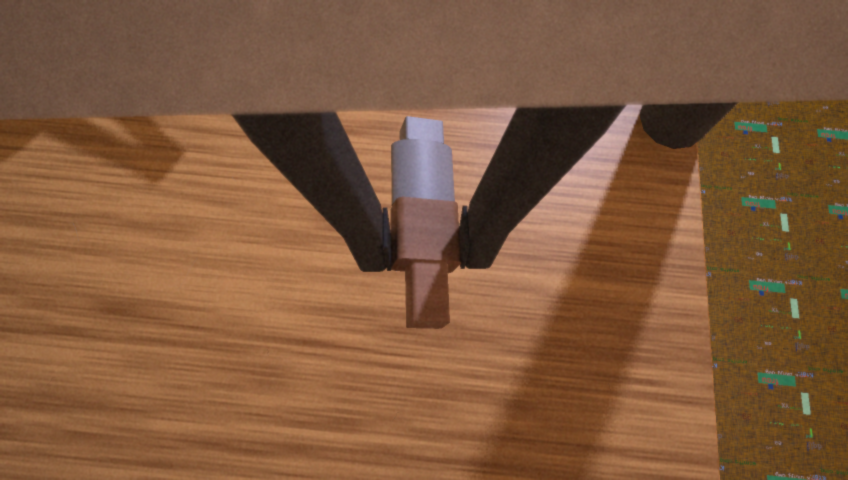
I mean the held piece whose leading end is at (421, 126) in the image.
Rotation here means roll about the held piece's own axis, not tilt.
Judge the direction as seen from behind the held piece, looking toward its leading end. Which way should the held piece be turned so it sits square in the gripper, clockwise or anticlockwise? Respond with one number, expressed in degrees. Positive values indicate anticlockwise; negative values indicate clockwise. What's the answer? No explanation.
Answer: 15

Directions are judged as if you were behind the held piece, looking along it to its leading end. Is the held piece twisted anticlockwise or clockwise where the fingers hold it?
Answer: clockwise

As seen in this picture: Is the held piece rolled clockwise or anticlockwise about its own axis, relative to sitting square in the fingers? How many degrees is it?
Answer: clockwise, 15°
